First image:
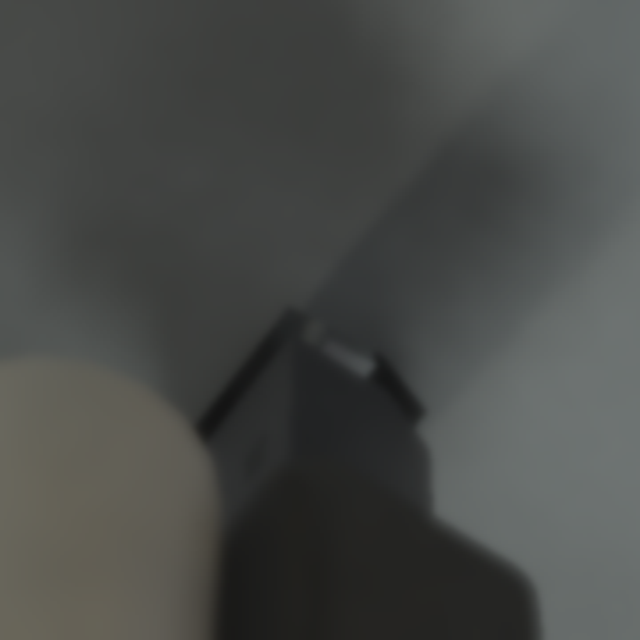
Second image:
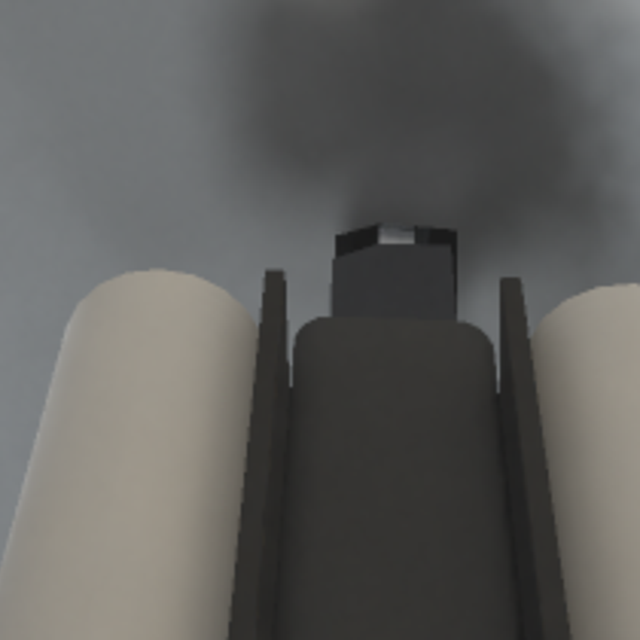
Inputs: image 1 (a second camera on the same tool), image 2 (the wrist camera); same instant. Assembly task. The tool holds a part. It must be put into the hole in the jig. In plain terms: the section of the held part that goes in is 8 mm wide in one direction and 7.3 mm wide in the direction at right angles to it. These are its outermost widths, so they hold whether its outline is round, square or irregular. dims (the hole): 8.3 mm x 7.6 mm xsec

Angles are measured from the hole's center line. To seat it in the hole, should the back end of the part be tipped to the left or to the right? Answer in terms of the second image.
left
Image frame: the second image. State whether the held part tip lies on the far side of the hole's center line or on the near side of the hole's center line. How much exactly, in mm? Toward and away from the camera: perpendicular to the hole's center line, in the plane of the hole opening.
0.0 mm
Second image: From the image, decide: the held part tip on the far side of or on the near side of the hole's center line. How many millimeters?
0.0 mm
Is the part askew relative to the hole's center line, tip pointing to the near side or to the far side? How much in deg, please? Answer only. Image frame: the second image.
1° to the far side
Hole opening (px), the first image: (307, 423)
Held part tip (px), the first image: (312, 451)
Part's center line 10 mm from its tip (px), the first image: (308, 618)
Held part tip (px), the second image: (392, 297)
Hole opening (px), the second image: (395, 281)
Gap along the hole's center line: 1.7 mm
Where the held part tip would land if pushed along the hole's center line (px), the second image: (395, 281)
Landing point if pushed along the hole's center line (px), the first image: (308, 423)
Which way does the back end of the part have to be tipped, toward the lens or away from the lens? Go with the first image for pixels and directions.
Away from the lens
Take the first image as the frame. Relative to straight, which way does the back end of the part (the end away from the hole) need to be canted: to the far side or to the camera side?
Far side
